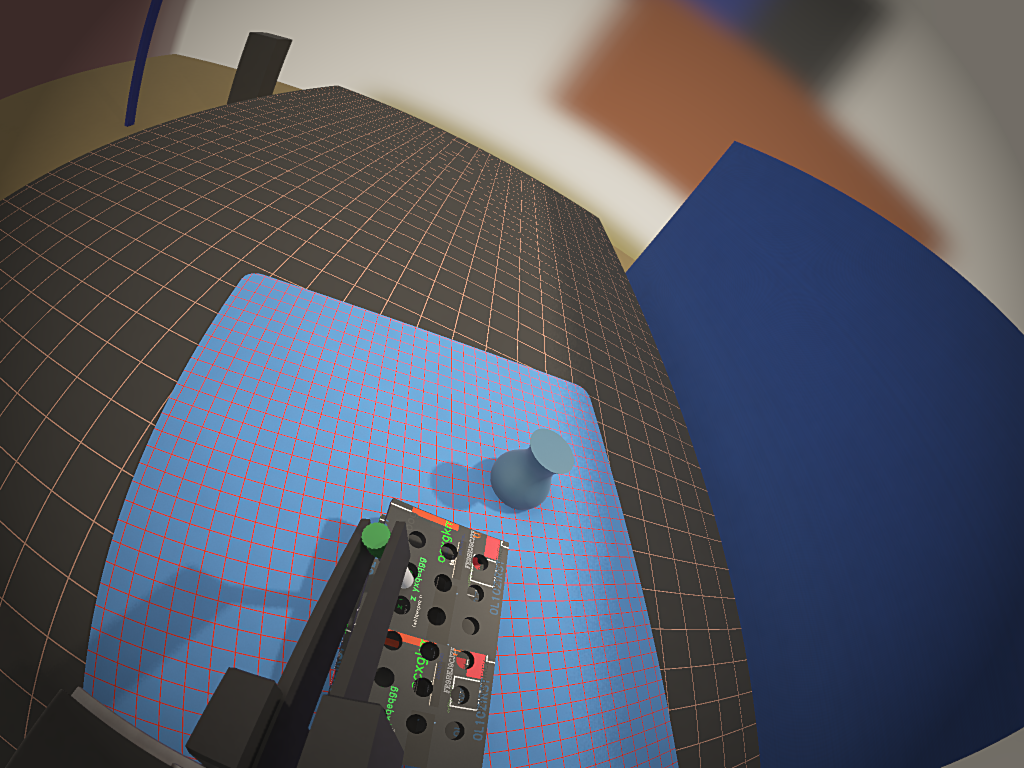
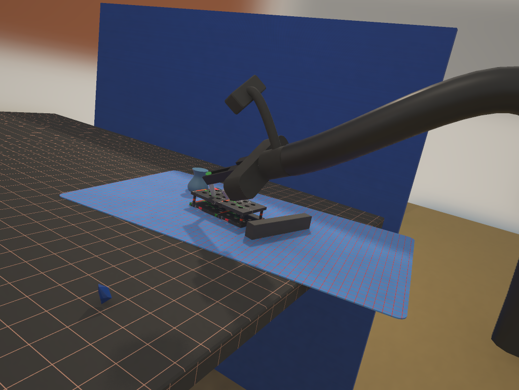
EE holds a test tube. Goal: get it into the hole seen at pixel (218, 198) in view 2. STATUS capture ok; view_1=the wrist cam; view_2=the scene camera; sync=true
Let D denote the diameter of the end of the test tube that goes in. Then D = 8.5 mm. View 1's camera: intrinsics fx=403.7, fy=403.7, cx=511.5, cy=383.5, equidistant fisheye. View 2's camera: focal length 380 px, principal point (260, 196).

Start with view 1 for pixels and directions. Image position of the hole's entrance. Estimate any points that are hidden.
(400, 604)
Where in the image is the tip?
(404, 580)
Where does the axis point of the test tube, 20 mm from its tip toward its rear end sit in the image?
(394, 565)
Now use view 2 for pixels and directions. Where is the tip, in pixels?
(213, 194)
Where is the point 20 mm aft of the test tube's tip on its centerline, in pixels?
(211, 186)
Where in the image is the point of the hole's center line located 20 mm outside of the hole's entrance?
(219, 187)
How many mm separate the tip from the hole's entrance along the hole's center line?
3.5 mm
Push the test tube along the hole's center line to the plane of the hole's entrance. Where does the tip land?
(213, 196)
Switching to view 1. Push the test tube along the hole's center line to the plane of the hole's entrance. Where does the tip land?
(402, 582)
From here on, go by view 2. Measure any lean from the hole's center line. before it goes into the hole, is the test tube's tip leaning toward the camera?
no
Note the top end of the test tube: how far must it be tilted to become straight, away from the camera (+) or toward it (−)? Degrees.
25°
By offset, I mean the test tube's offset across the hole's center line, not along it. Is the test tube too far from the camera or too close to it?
Too far from the camera, by 5.8 mm.
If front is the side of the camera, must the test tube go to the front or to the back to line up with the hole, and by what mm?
To the front, 5.8 mm.
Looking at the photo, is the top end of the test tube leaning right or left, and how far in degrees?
Left, 16°
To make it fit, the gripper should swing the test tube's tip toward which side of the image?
Left
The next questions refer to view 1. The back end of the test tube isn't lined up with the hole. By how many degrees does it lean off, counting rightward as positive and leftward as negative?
-30°
